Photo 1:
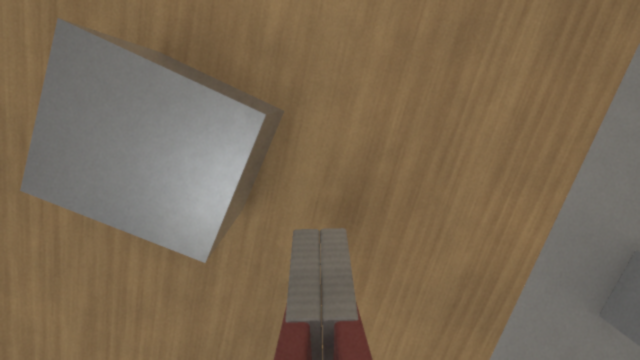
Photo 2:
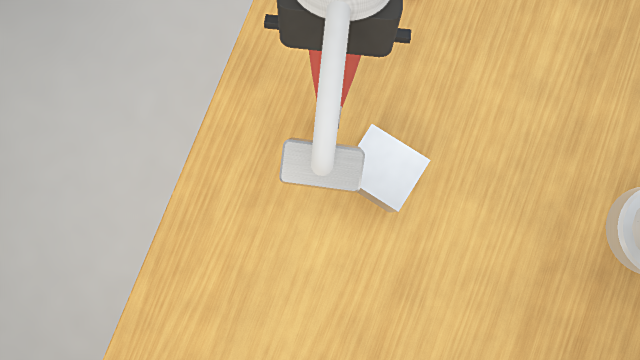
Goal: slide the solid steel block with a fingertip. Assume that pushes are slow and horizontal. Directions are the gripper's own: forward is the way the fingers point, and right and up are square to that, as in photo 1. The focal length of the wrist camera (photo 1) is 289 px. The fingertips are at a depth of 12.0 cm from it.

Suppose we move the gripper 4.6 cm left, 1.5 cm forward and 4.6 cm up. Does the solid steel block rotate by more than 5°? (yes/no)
yes

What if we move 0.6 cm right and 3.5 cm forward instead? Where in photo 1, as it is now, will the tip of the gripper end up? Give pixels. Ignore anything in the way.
[330, 201]

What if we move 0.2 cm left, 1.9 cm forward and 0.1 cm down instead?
[315, 223]

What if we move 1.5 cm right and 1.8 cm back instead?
[363, 288]

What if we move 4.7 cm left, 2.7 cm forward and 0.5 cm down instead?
[226, 221]

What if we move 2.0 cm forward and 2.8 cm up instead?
[318, 170]

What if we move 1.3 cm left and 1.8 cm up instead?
[284, 220]

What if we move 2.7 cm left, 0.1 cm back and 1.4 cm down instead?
[258, 278]
